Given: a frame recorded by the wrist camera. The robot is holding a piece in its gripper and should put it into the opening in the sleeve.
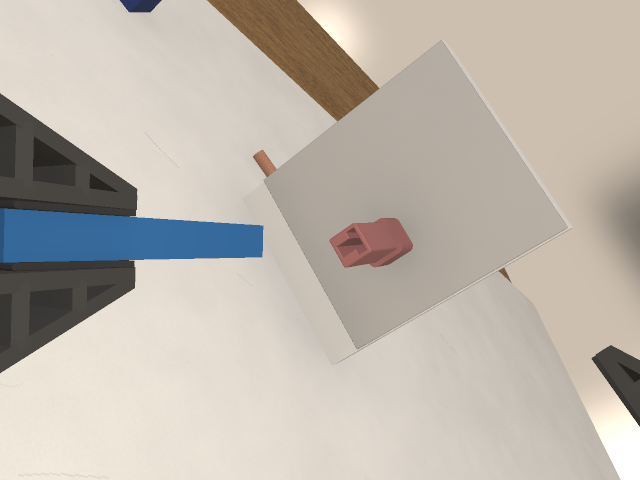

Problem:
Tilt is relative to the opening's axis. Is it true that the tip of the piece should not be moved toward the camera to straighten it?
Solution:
Yes

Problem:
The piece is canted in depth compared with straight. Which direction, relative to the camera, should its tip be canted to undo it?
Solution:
Away from the camera

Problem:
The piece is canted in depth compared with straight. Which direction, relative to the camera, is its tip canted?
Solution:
Toward the camera

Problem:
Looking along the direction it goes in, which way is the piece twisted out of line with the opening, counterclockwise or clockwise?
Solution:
It's twisted 33° clockwise out of line.

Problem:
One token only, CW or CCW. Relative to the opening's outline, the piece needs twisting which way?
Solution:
CCW

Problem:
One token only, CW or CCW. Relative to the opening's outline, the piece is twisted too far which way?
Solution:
CW

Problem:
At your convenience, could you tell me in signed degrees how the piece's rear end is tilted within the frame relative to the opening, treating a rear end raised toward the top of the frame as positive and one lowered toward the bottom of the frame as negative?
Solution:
+3°

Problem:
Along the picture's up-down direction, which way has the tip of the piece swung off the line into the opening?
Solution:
Downward

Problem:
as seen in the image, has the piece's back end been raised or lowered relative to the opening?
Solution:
it's been raised.

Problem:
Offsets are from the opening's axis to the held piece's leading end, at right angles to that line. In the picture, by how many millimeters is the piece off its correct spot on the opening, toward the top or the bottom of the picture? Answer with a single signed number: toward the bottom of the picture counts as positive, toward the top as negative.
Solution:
-3.8 mm
